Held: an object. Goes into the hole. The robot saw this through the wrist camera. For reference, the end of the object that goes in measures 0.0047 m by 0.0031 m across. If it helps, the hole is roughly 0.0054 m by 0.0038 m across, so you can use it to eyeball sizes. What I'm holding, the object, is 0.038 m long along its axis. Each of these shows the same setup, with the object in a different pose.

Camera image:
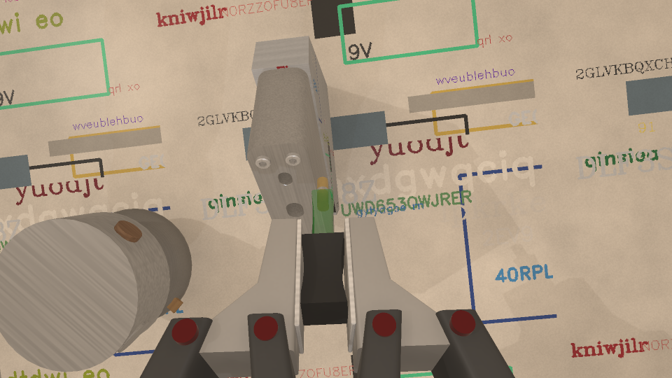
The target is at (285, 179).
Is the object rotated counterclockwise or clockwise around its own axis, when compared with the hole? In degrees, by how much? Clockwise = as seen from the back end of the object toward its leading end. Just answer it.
Clockwise, 4°
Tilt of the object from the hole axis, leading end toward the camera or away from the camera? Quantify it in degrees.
0°
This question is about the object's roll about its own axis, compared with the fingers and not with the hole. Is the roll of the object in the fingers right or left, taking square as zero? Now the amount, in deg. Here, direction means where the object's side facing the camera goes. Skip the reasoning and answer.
Left, 3°
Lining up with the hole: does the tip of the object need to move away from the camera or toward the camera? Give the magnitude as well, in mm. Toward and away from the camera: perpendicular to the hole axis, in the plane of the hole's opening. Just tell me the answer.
Away, 1.7 mm
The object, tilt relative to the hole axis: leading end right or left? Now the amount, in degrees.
0°
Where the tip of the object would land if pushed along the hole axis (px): (322, 176)
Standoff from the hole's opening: 2.3 mm

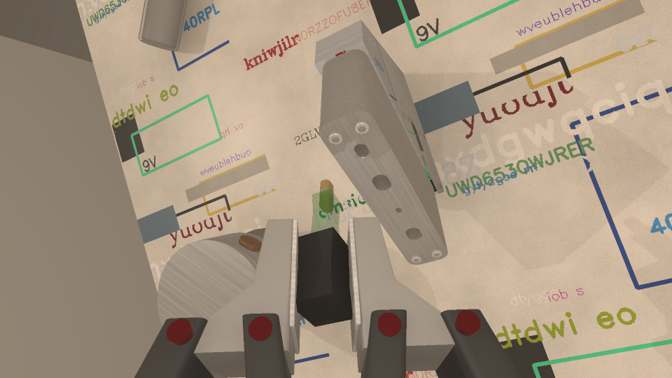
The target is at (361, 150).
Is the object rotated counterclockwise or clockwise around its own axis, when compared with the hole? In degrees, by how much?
Clockwise, 2°
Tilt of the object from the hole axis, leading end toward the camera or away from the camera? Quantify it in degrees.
0°
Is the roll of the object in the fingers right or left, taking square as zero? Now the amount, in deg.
Left, 26°
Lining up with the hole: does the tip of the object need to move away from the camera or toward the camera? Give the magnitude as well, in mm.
Toward, 3.3 mm
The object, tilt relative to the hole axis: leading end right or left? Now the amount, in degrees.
0°
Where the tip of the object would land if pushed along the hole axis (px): (327, 159)
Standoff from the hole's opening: 10.5 mm

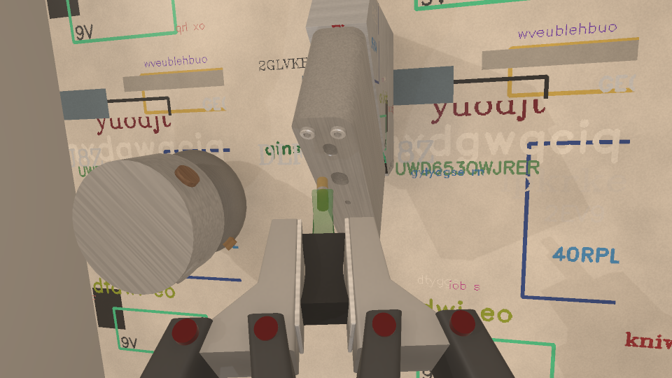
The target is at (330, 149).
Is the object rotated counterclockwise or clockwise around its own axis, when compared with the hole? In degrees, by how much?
Clockwise, 11°
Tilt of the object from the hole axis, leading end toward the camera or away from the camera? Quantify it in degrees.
Away, 10°
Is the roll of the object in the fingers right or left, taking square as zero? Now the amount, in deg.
0°
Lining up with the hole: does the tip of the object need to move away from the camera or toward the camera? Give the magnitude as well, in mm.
Toward, 5.5 mm
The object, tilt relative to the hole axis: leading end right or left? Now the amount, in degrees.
Left, 8°
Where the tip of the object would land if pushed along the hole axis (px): (326, 160)
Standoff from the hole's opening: 7.3 mm

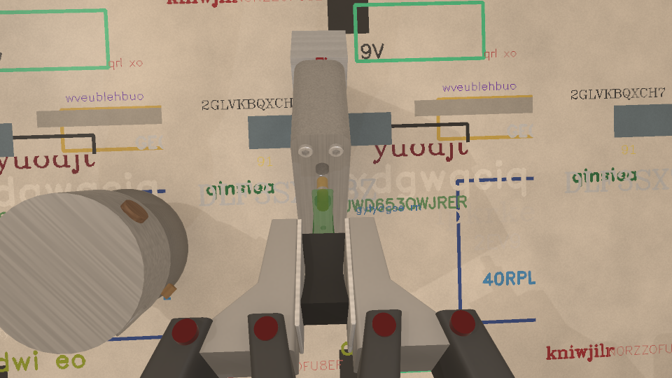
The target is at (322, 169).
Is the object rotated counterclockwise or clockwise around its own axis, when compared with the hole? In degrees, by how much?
0°
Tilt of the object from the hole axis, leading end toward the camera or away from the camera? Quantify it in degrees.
0°
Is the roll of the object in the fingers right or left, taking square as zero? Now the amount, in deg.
0°
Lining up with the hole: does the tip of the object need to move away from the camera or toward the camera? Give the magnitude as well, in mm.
0.0 mm
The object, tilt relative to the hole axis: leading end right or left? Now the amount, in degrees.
0°
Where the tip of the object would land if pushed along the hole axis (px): (322, 169)
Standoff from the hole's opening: 4.7 mm

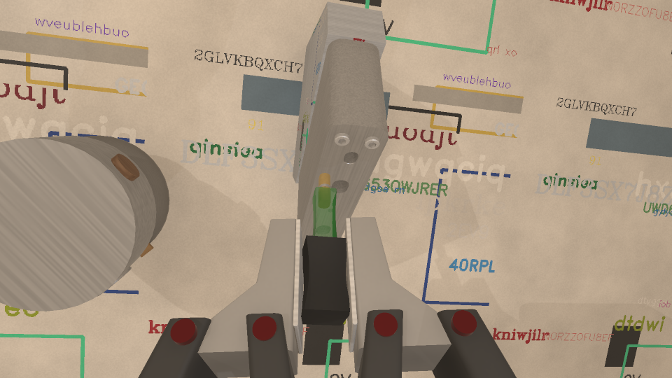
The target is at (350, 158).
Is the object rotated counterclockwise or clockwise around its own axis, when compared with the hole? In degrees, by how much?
Counterclockwise, 1°
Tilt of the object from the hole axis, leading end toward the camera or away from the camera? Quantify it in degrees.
0°
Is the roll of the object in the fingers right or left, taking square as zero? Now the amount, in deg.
Right, 10°
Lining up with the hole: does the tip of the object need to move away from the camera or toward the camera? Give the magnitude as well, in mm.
Toward, 0.7 mm
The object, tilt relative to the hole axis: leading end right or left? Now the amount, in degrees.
0°
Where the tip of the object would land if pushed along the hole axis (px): (324, 160)
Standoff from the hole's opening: 6.0 mm

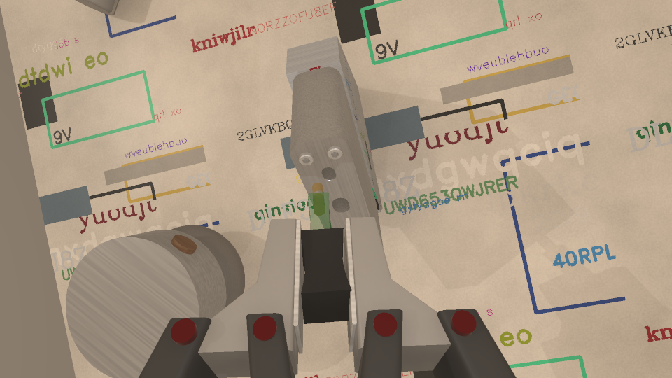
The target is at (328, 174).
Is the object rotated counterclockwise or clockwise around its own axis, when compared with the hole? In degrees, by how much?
Clockwise, 15°
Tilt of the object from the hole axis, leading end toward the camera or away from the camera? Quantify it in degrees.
Away, 6°
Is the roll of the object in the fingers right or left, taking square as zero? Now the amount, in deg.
0°
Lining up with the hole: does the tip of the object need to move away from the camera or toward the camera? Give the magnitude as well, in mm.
Toward, 0.8 mm
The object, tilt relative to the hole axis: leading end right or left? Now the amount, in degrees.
Left, 2°
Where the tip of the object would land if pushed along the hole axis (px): (317, 176)
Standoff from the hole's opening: 4.7 mm

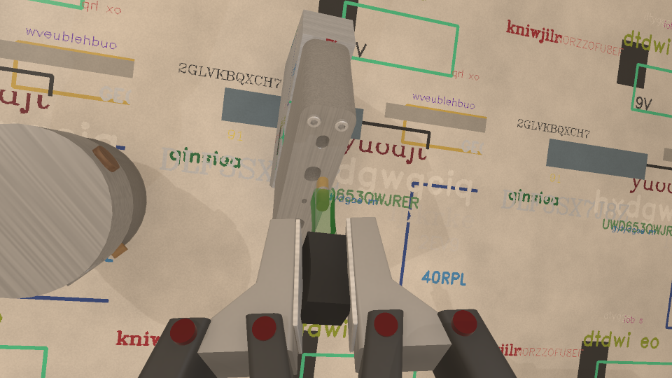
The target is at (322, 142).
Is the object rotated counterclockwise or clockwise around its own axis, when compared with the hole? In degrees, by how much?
0°
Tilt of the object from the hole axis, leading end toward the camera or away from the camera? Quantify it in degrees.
0°
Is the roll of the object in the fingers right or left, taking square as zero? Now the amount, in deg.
Right, 13°
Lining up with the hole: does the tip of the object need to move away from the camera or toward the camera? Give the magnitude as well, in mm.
Away, 0.1 mm
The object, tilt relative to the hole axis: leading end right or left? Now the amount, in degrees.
0°
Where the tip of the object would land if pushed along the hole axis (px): (321, 141)
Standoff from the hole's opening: 15.9 mm
